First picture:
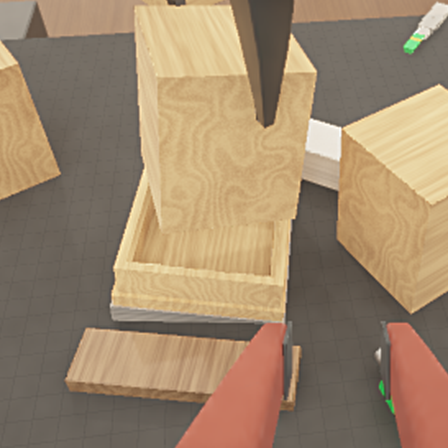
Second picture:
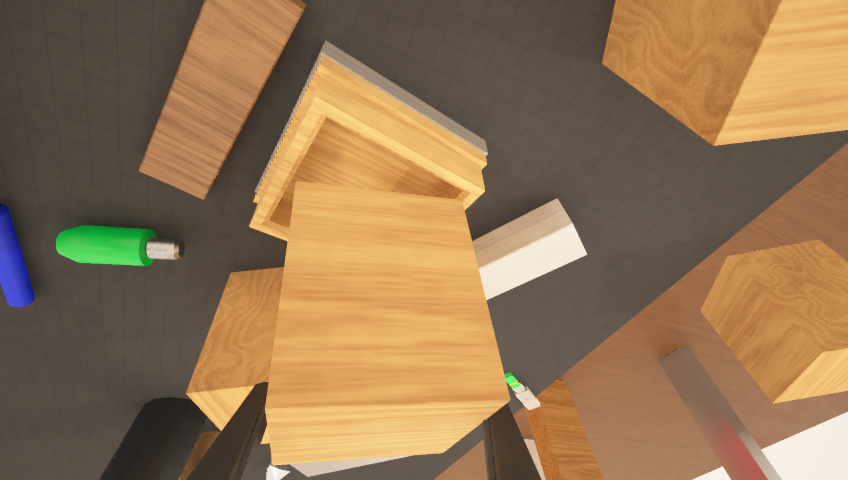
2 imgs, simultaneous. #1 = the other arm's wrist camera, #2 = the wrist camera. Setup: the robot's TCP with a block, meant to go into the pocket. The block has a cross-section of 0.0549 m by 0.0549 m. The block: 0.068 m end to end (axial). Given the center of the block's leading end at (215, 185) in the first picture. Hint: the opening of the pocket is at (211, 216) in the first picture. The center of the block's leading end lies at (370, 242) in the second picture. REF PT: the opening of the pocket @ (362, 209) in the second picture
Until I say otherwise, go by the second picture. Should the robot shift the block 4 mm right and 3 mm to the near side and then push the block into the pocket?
Not yet. That move goes the wrong way. Swing the block's rear end 6° left and 2° to the near side, pivoting on its leading end. Twist it 20° clockwise, as seen from its rear end. Shift the block 4 mm left and 3 mm to the near side. Then slide it straight in.
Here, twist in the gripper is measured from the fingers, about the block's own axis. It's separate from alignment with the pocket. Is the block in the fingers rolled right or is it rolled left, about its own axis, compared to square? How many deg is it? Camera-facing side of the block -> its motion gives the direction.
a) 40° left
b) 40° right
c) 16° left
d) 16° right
d
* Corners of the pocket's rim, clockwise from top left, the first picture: (158, 166), (279, 181), (270, 273), (131, 258)
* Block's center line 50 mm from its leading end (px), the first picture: (220, 81)
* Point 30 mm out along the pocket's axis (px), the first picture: (212, 166)
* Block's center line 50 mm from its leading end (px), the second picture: (374, 372)
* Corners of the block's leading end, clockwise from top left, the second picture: (295, 180), (461, 199), (421, 285), (293, 279)
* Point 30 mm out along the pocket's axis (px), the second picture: (355, 269)
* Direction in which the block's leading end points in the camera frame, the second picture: [-0.11, -0.77, 0.62]
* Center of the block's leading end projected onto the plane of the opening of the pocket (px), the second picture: (373, 216)
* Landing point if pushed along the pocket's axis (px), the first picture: (215, 208)
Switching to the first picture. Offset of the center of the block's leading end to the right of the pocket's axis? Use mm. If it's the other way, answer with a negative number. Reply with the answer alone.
2
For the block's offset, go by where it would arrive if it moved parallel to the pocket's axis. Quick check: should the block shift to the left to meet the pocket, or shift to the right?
It should shift to the left.
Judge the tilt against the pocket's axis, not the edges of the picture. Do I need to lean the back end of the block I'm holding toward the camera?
Yes.
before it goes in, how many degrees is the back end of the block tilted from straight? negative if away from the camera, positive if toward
-6°
